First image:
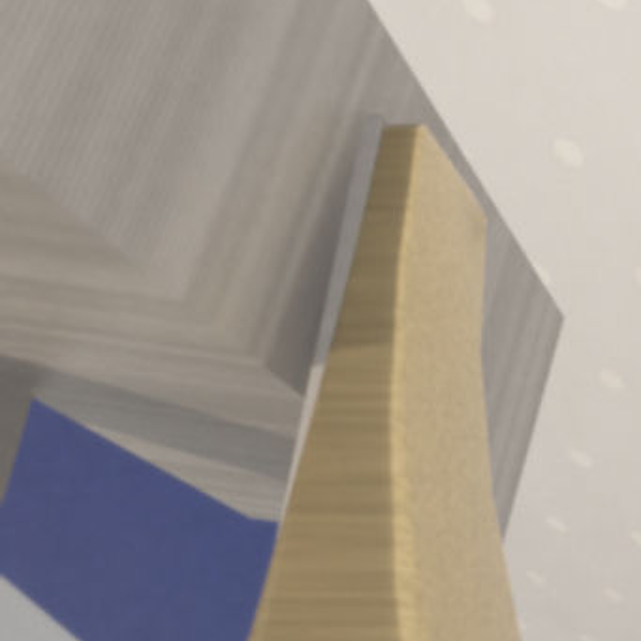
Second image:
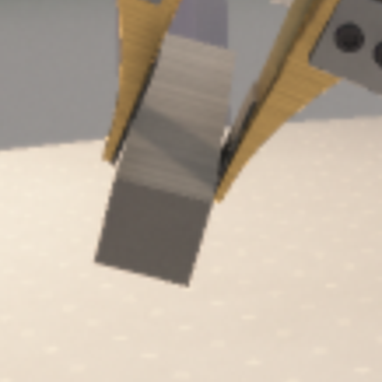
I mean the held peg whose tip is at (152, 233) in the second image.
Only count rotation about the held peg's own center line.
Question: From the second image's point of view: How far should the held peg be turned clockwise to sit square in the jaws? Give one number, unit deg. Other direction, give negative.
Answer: +8
